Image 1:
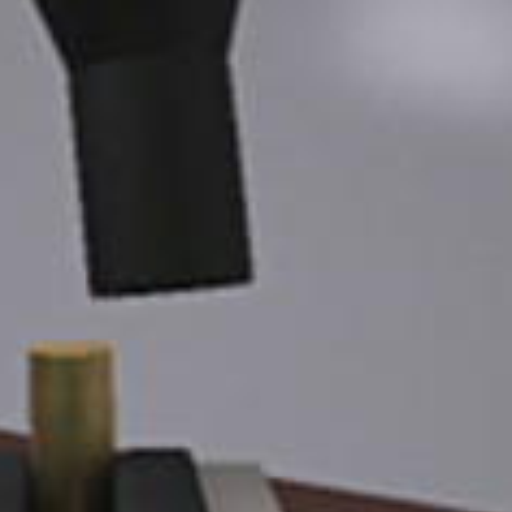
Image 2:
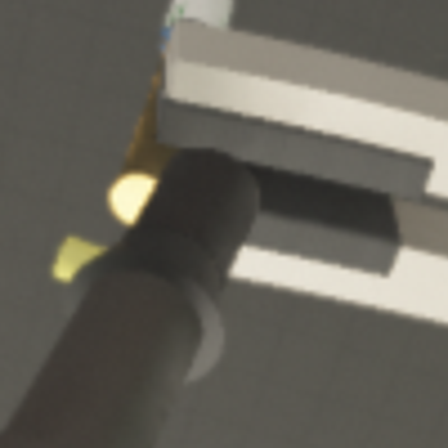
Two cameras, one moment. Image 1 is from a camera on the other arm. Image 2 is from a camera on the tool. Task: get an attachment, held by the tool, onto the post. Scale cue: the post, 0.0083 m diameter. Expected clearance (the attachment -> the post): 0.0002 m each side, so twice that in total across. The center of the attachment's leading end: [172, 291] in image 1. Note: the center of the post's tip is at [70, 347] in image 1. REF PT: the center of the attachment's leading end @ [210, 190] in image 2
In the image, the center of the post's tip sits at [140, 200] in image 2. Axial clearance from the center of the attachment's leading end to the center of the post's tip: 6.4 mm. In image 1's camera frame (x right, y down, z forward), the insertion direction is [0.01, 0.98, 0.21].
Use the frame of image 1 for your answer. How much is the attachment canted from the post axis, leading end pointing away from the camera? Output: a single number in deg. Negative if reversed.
-8

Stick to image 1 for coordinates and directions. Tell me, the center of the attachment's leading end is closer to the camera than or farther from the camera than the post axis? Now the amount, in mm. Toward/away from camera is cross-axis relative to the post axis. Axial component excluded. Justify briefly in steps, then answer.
Image 1: leading end at [172, 291], post at [70, 347]
Image 2: leading end at [210, 190], post at [140, 200]
Let g be the gap along the axis, d the offset away from image 1's camera, and s the offset to the right in image 1
s ≈ 9.3 mm
In image 1 it looks 4.8 mm out along the axis: 0.99 g + 0.16 d - 0.01 s = 4.8
In image 2 it looks 8.8 mm across the axis (right is positive): -1.0 d - 0.03 s = 8.8
Solving: g = 6.4 mm, d = -9.1 mm
Answer: closer, 9.1 mm

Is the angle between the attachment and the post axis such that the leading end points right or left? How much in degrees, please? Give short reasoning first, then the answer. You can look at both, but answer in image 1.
Leading end at [172, 291]
20 mm back along its center line: [148, 69]
If it were straight, that would be at [170, 63]
The difference has a component of 20.8 px left
At about 11.52 px/mm, that's 20.8 / 11.52 = 1.8 mm
Its tail end leans asin(1.8 / 20) = 5° that way, so its leading end points right
Answer: right, 5 degrees
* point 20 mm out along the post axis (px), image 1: [67, 140]
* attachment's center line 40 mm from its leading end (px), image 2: [111, 379]
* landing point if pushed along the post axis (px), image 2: [215, 168]
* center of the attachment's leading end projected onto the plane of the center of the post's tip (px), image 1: [172, 363]

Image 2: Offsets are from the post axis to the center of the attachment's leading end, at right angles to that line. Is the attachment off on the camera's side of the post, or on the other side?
the camera's side

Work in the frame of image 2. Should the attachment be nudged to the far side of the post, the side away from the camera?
Yes
